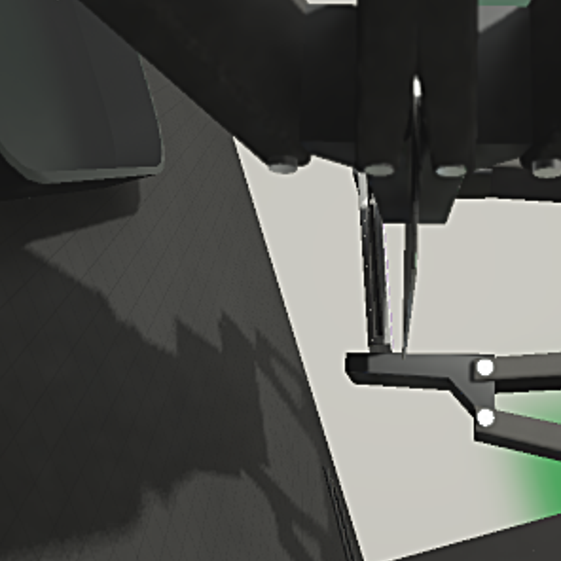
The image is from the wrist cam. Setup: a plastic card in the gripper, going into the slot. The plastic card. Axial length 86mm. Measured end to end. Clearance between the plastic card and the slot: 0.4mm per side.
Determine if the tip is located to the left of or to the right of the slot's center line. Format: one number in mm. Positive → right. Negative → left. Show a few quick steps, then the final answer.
Tip at (405,268), slot at (373,249)
Gap along the axis ≈ 11.9 mm
Pushed straight in, it lands at (405,280)
Its miss has a component of 29.4 px right
Scale that way ≈ 3.26 px/mm
Offset = 29.4 / 3.26 = 9.0 mm
Answer: +9.0
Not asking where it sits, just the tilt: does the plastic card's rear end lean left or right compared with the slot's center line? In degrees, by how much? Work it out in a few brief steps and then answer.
Tip at (405,268)
50 mm back along its center line: (410,204)
If it were straight, that would be at (402,203)
The difference has a component of 8.1 px right
At about 4.26 px/mm, that's 8.1 / 4.26 = 1.9 mm
Its rear end leans asin(1.9 / 50) = 2° that way, so its tip points left
Answer: 2 degrees right
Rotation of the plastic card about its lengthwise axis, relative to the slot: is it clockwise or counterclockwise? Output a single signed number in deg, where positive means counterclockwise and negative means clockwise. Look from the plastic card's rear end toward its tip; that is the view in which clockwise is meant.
-5
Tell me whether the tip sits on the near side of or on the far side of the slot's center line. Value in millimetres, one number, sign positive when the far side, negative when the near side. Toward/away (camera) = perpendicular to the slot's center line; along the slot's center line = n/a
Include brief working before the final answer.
Tip at (405,268), slot at (373,249)
Gap along the axis ≈ 11.9 mm
Pushed straight in, it lands at (405,280)
Its miss has a component of 33.9 px to the near side
Scale that way ≈ 3.1 px/mm
Offset = 33.9 / 3.1 = 10.9 mm
Answer: -10.9
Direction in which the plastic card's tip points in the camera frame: [-0.02, 0.31, 0.95]
